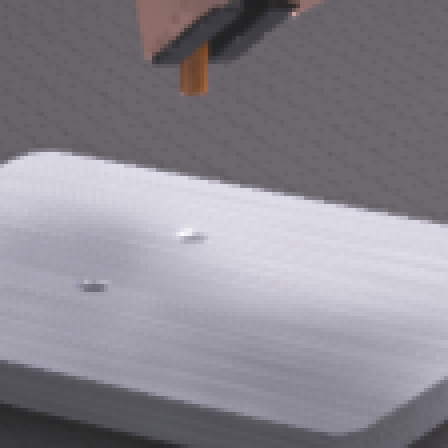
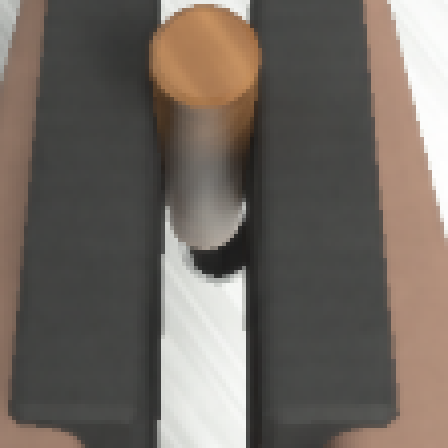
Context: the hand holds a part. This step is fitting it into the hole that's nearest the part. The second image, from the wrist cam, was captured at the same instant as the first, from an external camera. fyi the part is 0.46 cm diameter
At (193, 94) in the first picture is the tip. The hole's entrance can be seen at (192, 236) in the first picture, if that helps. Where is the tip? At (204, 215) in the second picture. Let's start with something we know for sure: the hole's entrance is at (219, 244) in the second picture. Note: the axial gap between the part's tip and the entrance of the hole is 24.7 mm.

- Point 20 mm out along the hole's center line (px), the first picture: (192, 121)
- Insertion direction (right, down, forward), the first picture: [-0.01, 0.96, 0.27]
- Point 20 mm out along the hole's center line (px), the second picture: (205, 222)
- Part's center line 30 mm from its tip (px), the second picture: (205, 102)
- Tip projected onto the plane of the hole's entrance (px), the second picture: (221, 243)
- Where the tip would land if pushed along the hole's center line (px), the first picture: (193, 236)
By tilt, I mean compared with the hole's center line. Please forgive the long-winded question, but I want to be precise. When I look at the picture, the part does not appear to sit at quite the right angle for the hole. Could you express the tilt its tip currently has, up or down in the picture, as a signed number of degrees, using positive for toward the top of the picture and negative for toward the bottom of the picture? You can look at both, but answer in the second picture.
-5°
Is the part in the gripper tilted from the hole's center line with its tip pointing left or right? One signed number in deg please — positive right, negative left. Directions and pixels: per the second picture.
-3
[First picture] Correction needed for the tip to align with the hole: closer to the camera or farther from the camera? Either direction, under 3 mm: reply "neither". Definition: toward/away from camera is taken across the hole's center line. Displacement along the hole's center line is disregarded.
neither
